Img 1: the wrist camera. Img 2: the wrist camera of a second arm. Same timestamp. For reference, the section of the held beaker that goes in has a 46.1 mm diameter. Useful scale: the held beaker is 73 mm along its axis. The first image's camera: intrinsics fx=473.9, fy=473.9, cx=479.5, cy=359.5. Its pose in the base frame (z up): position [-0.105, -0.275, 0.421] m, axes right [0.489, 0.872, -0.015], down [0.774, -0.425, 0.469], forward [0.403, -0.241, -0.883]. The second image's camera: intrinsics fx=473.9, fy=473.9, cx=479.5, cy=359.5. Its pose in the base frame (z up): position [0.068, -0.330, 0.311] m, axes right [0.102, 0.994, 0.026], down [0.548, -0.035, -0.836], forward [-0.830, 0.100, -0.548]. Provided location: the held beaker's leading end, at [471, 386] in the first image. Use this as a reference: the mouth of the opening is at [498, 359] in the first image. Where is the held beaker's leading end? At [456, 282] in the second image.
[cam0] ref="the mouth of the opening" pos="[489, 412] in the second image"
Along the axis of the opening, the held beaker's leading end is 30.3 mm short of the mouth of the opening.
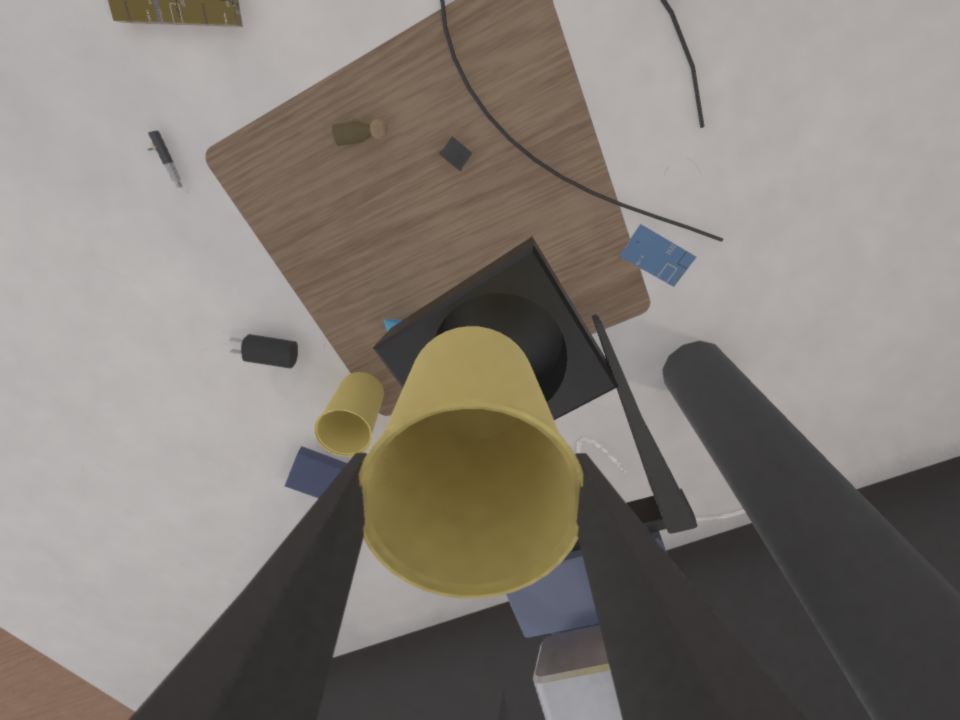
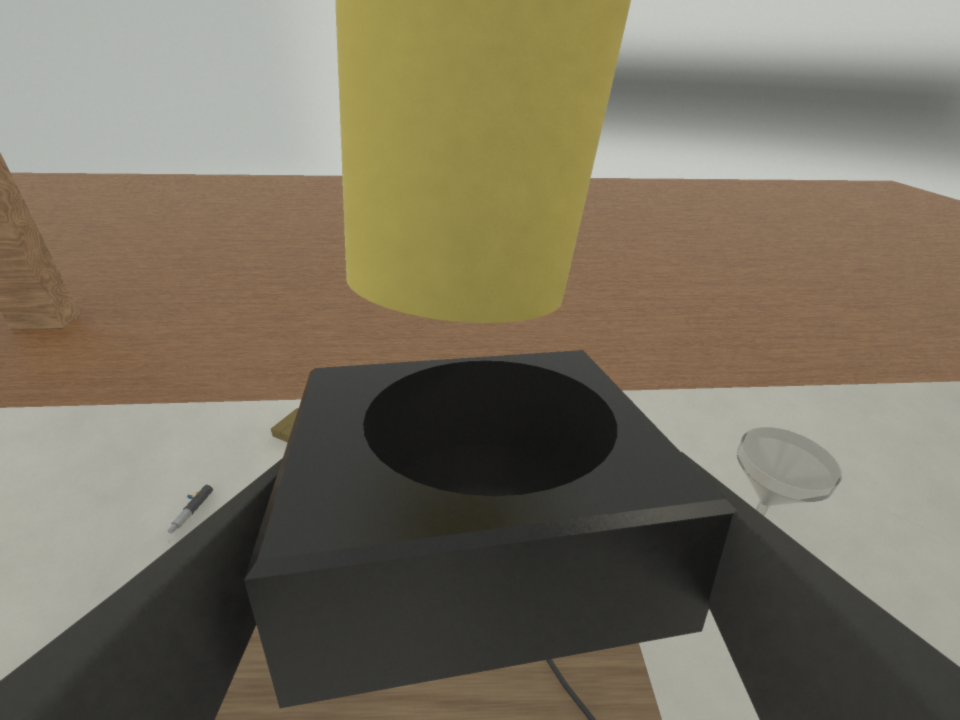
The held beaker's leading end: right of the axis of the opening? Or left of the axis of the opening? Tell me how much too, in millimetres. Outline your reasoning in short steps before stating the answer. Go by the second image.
Tip at [456, 282], opening at [489, 412]
Gap along the axis ≈ 30.3 mm
Pushed straight in, it lands at [458, 404]
Its miss has a component of 31.9 px left
Scale that way ≈ 4.17 px/mm
Offset = 31.9 / 4.17 = 7.6 mm
Answer: left, 7.6 mm
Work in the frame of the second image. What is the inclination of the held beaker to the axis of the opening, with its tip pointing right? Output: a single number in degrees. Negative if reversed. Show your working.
Tip at [456, 282]
30 mm back along its center line: [471, 129]
If it were straight, that would be at [455, 128]
The difference has a component of 16.1 px right
At about 5.27 px/mm, that's 16.1 / 5.27 = 3.1 mm
Its tail end leans asin(3.1 / 30) = 6° that way, so its tip points left
Answer: -6
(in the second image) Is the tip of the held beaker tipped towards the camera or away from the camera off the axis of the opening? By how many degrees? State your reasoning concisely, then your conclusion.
If it were straight, the held beaker would be seen about 75° from end-on
It's seen about 73° from end-on
Its tail end leans 75 - 73 = 2° towards the camera, so its tip points away from the camera
Answer: away, 2 degrees
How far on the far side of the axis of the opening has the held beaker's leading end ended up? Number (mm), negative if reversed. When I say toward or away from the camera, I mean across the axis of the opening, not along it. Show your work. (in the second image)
The second image: tip at [456, 282], opening at [489, 412]
The first image: tip at [471, 386], opening at [498, 359]
Let g be the gap along the axis, d the offset away from the second image's camera, and s the offset to the right in the second image
s ≈ -7.7 mm
In the second image it looks 27.8 mm out along the axis: 0.86 g + 0.51 d + 0.02 s = 27.8
In the first image it looks 11.2 mm out along the axis: 0.35 g - 0.81 d - 0.47 s = 11.2
Solving: g = 30.3 mm, d = 3.7 mm
Answer: +3.7
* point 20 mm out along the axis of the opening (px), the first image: [496, 377]
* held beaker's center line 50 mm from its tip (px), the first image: [471, 455]
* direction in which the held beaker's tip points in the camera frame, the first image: [-0.01, -0.33, 0.94]
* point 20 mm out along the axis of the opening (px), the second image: [491, 333]
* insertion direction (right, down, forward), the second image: [-0.01, 0.91, 0.42]
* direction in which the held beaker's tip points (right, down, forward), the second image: [-0.11, 0.89, 0.43]
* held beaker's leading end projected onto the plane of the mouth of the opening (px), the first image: [479, 358]
